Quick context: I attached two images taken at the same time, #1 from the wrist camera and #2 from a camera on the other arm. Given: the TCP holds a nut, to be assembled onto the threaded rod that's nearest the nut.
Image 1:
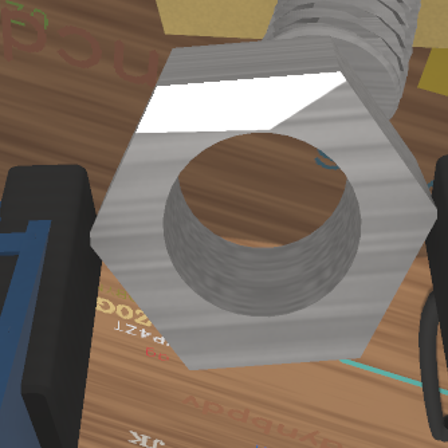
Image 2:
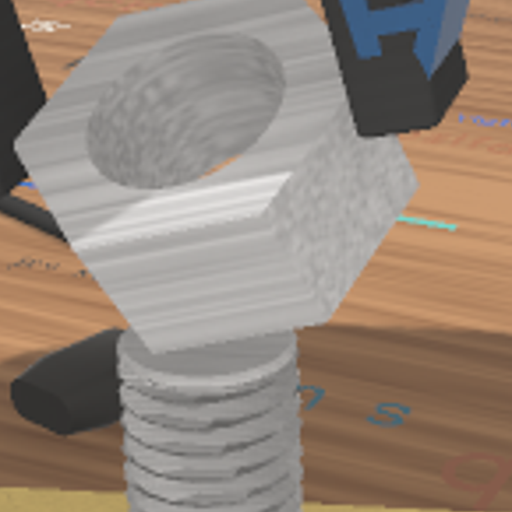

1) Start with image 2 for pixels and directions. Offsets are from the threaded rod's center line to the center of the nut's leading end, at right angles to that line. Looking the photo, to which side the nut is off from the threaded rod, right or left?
Right
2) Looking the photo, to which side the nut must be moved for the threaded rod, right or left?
Left
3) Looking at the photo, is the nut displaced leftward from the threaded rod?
No
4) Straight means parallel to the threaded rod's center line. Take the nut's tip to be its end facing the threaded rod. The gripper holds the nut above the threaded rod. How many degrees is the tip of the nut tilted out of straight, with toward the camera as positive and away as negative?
-24°
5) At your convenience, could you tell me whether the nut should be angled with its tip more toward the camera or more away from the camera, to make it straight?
Toward
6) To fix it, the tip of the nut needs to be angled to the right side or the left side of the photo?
It needs to be angled to the left side.
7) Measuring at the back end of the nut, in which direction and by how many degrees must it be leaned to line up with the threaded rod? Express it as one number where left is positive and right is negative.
-21°
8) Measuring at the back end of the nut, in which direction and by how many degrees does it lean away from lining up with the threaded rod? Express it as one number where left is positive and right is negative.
+21°
